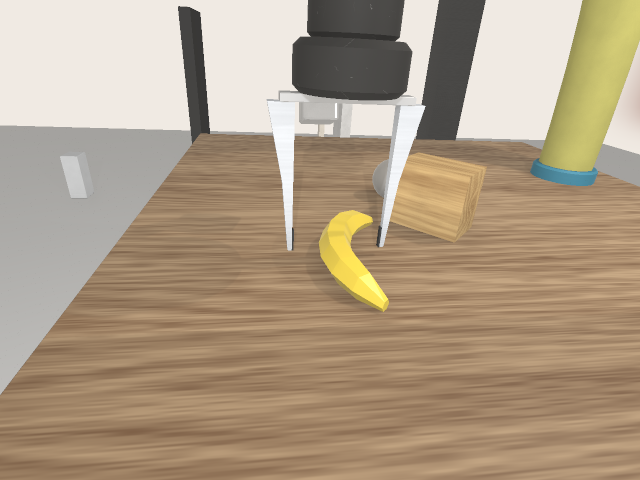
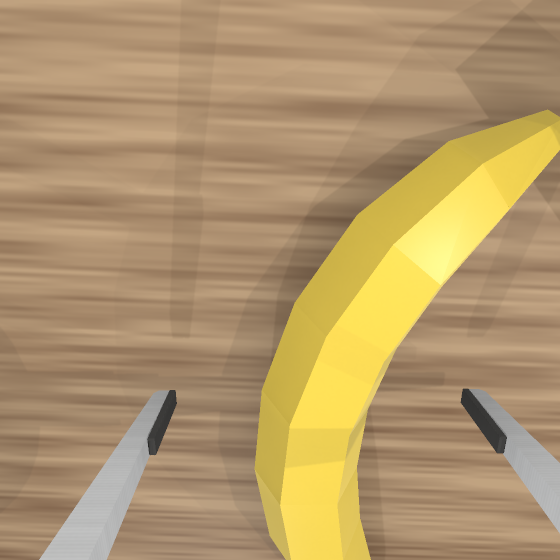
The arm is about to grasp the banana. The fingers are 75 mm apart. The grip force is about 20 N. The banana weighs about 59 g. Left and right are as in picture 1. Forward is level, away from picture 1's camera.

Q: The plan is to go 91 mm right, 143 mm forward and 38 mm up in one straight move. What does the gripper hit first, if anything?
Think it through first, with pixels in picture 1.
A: Path of the gripper's tip: (335, 247) to (411, 165)
Height above the table: 8 mm to 46 mm
After 69 mm, a finger hits the wooden block at (421, 165).
Answer: The wooden block
